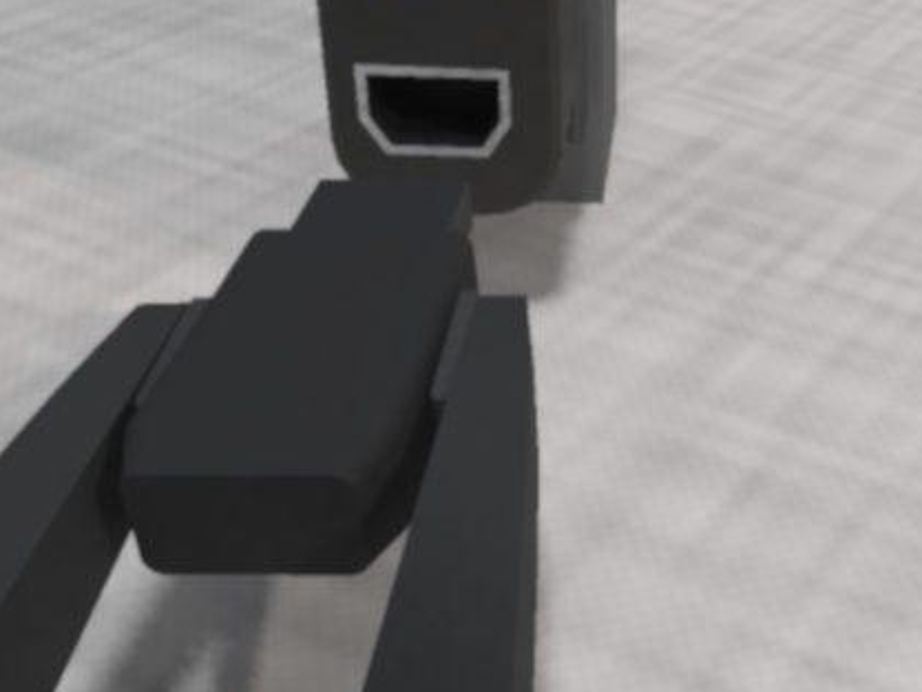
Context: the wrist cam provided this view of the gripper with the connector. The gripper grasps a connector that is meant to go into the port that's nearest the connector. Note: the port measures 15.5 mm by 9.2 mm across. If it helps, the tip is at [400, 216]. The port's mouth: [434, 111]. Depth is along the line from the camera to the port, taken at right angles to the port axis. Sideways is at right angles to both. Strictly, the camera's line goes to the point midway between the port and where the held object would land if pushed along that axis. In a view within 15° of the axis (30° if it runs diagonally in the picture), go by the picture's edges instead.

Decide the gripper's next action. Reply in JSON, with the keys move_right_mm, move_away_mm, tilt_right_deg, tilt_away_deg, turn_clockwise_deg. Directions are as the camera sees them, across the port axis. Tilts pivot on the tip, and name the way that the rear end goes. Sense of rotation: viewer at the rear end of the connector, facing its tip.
{"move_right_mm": -0.6, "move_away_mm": 0.8, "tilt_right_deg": 3, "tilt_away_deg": -1, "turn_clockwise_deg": 3}
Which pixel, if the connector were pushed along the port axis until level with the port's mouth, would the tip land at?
[441, 108]
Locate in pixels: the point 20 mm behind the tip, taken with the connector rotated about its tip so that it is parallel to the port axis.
[360, 320]
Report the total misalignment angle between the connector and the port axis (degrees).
3.1
